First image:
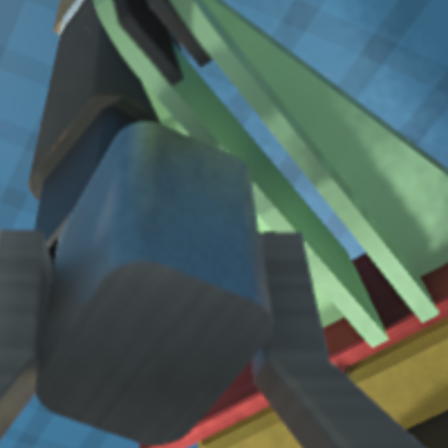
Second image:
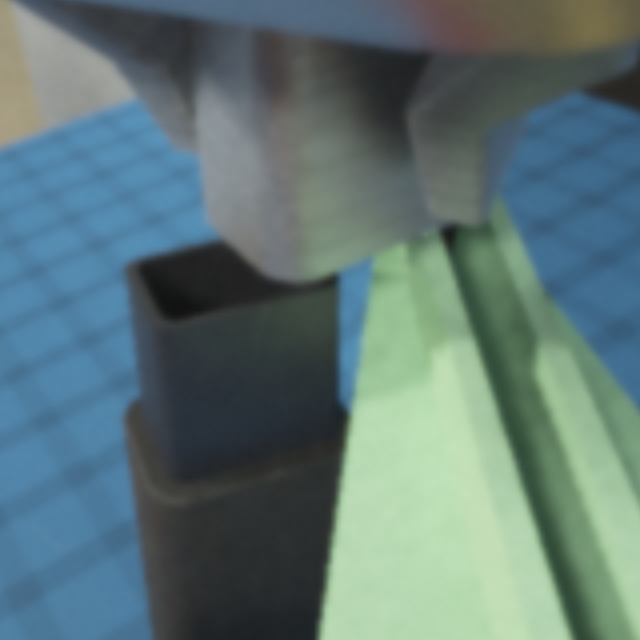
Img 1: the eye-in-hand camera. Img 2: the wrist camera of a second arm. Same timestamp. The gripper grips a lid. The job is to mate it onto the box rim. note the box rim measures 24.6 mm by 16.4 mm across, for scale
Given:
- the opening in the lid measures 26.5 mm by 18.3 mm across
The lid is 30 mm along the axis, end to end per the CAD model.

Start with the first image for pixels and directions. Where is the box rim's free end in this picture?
(100,249)
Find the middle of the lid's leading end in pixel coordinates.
(152,210)
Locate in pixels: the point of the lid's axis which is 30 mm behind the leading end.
(149,360)
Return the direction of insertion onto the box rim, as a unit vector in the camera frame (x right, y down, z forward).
[0.03, -0.52, 0.85]
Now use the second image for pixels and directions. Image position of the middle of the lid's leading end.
(336,211)
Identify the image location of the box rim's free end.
(230,272)
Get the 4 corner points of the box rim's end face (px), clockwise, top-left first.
(120,261), (293,221), (347,283), (154,333)
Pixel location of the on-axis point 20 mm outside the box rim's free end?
(222,127)
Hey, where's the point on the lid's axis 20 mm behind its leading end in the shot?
(333,64)
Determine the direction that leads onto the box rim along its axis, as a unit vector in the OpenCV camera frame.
[0.06, 0.89, 0.46]
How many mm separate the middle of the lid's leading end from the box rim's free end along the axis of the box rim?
5.3 mm
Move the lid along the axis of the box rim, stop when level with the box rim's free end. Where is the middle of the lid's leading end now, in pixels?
(336,246)
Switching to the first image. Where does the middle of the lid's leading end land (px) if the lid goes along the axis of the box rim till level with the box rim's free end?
(151,191)
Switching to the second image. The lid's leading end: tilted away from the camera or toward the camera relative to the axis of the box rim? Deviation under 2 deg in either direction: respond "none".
none
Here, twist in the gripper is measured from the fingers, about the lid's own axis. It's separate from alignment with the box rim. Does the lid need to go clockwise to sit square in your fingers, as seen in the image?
No
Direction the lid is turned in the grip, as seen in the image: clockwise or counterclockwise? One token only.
clockwise
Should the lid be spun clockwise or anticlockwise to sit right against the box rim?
clockwise
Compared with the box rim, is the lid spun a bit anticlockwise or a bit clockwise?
anticlockwise
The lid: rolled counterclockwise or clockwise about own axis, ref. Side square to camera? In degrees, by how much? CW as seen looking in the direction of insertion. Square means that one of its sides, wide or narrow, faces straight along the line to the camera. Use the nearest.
Counterclockwise, 35 deg
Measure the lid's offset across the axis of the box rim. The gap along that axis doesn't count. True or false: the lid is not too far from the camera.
False
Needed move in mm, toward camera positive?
5.8 mm
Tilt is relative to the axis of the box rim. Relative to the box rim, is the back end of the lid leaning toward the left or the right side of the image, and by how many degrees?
Toward the left side, 2 degrees
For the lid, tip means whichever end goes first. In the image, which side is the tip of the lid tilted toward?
Right
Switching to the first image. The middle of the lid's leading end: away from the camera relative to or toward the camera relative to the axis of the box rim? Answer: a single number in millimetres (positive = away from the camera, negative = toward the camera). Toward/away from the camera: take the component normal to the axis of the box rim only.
-12.4
